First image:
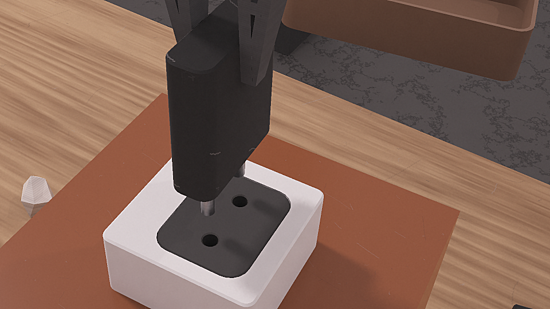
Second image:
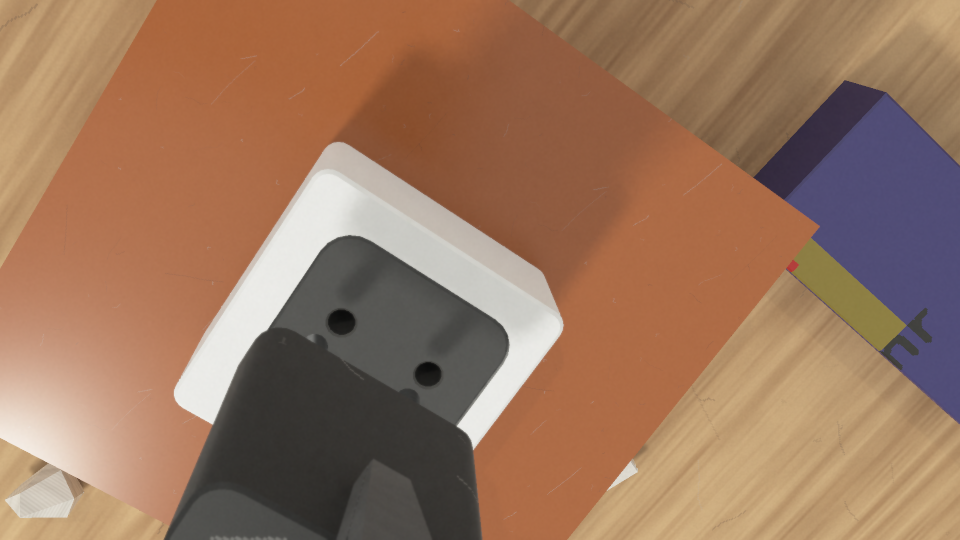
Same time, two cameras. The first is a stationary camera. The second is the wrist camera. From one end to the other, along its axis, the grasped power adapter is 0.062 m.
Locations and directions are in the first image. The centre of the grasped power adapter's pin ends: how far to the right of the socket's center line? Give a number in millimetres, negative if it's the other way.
-1

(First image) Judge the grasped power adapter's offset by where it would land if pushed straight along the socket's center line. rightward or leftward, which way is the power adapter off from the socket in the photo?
leftward

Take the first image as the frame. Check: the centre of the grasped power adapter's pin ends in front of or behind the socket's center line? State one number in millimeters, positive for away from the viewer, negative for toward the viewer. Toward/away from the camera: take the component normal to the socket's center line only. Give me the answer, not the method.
4

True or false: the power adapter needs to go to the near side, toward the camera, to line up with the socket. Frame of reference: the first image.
True

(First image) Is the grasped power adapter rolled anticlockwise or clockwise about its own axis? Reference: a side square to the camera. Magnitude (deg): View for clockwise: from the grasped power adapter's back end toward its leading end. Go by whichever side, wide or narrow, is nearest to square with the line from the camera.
clockwise, 30°

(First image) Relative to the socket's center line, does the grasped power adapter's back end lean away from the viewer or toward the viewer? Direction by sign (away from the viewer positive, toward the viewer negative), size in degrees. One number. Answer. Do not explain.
0

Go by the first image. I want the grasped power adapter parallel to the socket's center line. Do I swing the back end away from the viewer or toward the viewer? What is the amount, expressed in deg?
0°

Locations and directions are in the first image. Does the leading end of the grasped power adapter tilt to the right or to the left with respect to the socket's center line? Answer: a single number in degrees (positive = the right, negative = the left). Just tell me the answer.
1

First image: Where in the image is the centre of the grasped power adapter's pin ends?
x=223, y=192

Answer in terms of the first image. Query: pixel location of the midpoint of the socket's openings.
x=225, y=219

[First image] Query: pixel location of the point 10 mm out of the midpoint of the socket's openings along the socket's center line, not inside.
x=226, y=198

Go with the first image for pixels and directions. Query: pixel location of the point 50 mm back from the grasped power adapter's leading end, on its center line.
x=224, y=64

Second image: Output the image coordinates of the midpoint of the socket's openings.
x=385, y=349

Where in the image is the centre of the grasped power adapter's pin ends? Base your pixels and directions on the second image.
x=362, y=371

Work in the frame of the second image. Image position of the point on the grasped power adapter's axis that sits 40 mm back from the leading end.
x=345, y=495

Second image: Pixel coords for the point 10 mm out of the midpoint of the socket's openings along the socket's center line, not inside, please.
x=384, y=371

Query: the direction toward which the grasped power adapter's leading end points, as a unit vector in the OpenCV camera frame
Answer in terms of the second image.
[-0.06, -0.32, 0.94]

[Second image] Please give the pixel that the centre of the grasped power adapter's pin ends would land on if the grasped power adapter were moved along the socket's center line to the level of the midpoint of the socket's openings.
x=364, y=352

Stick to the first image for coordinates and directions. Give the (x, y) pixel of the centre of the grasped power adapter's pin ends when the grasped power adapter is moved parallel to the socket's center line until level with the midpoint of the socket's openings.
x=223, y=210

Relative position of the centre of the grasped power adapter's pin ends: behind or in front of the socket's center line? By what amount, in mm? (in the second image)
behind, 1 mm

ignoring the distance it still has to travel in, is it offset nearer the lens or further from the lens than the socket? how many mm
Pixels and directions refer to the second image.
further from the lens, 1 mm

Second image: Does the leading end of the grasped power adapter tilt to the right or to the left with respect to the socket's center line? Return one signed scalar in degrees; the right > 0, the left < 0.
0

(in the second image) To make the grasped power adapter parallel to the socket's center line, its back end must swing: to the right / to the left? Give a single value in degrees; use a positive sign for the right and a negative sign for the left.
0

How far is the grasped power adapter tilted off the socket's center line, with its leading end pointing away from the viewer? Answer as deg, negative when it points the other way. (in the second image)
-1

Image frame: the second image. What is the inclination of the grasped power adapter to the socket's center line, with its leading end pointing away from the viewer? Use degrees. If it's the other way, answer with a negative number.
-1
